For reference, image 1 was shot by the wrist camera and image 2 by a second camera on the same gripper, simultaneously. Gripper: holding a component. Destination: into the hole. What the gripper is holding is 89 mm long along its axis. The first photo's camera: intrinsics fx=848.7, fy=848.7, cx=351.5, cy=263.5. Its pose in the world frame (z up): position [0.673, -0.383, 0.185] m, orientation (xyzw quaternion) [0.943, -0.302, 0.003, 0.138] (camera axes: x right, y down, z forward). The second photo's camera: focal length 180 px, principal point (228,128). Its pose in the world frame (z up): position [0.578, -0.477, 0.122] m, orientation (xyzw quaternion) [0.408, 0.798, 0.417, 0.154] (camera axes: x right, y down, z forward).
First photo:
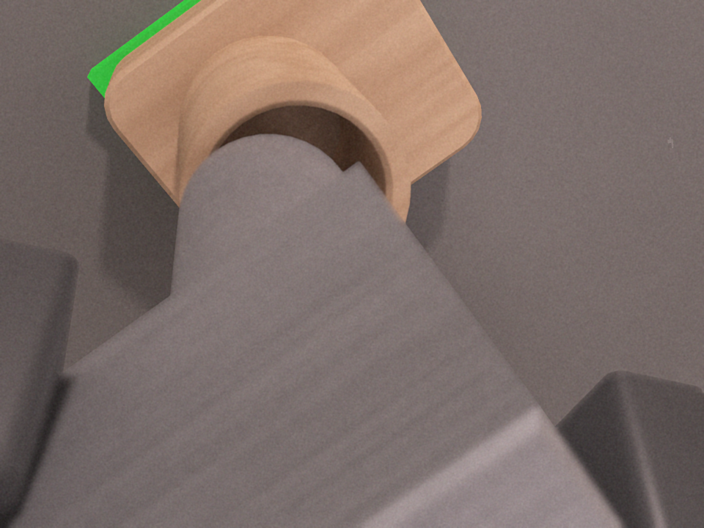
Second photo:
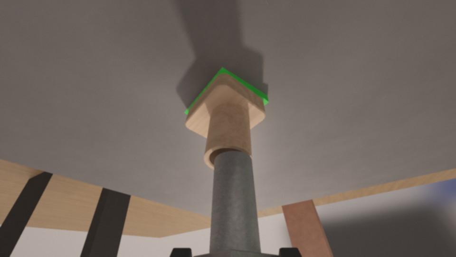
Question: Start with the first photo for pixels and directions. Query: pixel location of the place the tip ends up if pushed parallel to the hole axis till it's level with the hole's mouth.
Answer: (266,214)
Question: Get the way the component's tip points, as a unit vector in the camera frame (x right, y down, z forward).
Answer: [-0.16, -0.34, 0.93]
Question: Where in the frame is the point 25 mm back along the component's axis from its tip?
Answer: (284,287)
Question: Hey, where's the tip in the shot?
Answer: (268,222)
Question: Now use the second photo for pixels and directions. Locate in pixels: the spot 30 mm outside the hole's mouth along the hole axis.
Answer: (225,204)
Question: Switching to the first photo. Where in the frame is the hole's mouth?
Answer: (297,197)
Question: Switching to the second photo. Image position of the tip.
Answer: (233,161)
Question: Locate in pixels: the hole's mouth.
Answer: (227,160)
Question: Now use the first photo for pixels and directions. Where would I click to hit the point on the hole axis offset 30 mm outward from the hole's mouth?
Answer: (332,283)
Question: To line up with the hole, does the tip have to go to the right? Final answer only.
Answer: Yes
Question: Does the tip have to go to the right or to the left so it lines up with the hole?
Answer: Right
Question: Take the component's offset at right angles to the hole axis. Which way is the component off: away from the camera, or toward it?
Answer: away
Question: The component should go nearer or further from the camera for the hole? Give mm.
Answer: Nearer, 1.0 mm.
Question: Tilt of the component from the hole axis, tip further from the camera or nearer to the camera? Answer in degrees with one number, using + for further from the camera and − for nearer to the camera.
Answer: 3
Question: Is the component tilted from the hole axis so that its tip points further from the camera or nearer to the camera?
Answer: Further
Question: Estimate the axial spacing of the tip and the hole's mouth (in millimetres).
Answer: 3.2
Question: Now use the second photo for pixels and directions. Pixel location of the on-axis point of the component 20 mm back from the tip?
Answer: (233,191)
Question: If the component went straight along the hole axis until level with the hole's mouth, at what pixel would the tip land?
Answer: (233,157)
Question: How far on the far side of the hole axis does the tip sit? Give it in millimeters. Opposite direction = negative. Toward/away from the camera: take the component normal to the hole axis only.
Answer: -3.6
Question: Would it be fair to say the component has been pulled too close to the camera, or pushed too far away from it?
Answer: pulled
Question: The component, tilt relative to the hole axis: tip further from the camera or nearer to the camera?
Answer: Nearer
